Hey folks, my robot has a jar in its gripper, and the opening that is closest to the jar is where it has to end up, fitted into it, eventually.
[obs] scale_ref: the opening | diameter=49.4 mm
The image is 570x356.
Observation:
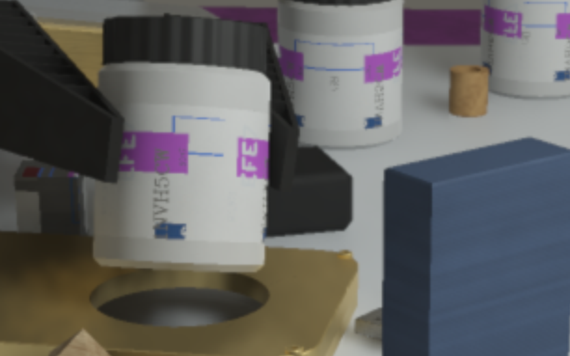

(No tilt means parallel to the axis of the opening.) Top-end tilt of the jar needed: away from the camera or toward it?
The top end needs tilting 17.3° toward the camera.
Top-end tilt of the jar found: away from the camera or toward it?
The top end is tilted 17.3° away from the camera.
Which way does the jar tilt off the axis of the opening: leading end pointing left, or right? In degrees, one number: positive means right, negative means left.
-3.7
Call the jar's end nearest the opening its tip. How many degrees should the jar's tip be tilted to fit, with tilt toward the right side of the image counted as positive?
3.7°
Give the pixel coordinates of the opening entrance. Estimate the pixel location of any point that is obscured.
[179, 295]
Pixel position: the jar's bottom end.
[178, 268]
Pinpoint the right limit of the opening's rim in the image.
[269, 293]
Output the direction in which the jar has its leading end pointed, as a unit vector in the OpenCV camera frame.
[-0.05, 0.99, 0.13]
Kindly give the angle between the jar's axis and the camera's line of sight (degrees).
88.7
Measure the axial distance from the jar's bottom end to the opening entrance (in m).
0.008
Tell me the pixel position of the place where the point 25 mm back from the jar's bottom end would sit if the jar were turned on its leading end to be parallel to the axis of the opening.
[175, 179]
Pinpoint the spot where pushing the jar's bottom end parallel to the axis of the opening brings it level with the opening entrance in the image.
[179, 295]
